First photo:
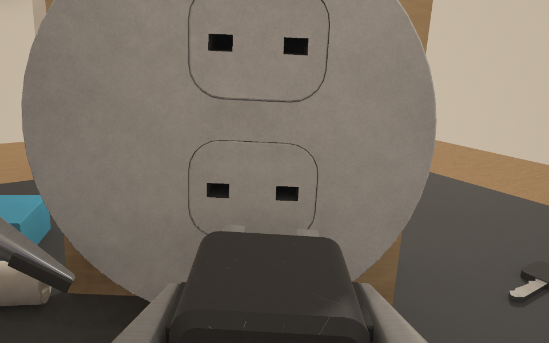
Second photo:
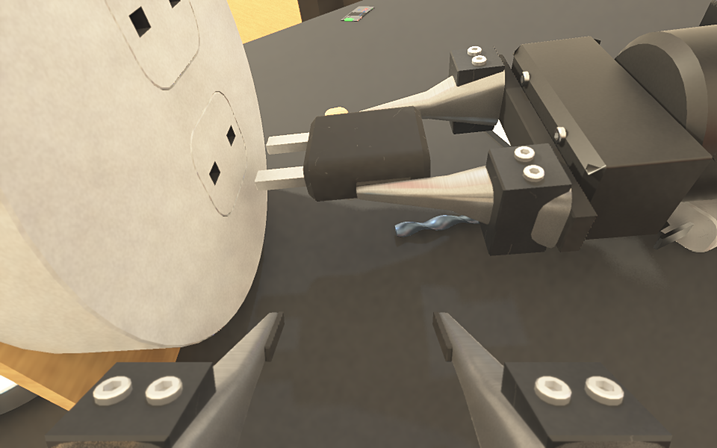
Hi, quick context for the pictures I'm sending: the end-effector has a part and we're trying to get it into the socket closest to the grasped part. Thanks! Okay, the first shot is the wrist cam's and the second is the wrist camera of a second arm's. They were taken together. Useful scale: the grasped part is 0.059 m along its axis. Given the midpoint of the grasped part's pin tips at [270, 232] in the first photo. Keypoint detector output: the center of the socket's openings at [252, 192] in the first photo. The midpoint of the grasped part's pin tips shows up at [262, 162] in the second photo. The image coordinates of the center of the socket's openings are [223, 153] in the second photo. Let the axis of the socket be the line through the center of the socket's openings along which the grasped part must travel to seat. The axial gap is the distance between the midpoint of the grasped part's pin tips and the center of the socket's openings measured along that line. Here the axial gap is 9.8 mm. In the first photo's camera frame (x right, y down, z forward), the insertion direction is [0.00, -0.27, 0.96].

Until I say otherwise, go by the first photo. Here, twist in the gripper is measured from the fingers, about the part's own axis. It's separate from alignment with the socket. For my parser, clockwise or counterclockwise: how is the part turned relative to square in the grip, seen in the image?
clockwise
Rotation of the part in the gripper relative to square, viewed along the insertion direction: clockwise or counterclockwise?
Clockwise
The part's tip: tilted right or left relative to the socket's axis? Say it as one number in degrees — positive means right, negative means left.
0
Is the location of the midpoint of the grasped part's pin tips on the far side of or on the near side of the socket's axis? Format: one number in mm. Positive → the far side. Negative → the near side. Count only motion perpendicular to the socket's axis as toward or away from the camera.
+9.4
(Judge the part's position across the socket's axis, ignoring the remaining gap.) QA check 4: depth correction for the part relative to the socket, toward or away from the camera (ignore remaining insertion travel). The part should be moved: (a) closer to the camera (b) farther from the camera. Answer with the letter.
a
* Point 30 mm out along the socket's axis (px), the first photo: [248, 228]
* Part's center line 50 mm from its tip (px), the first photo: [269, 330]
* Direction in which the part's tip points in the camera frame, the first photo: [0.01, -0.27, 0.96]
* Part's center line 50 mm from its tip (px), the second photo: [398, 148]
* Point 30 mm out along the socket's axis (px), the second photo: [309, 144]
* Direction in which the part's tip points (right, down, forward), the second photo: [-0.99, 0.08, 0.09]
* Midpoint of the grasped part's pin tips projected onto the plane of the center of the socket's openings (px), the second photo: [237, 164]
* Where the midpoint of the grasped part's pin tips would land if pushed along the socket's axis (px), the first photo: [270, 220]
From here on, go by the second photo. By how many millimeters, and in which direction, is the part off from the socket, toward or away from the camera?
10.4 mm away from the camera
